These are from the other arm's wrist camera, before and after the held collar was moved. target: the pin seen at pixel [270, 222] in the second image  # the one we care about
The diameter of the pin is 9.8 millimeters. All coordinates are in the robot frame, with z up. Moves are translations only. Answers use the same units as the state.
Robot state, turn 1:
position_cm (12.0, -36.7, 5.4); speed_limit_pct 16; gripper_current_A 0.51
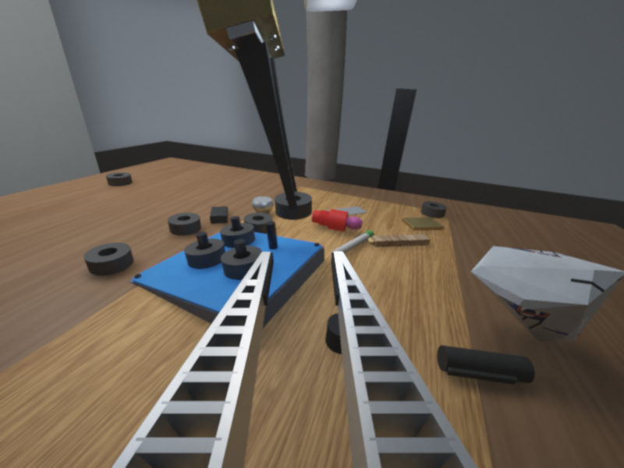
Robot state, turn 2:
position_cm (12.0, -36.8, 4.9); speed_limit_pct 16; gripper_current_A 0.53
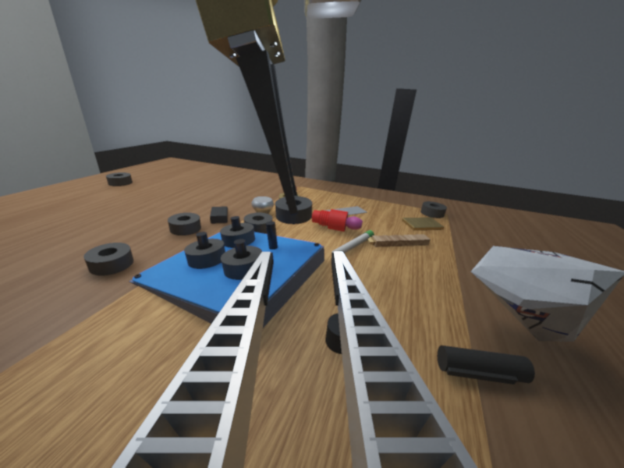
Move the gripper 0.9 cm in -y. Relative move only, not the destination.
(0.0, -0.9, 0.0)
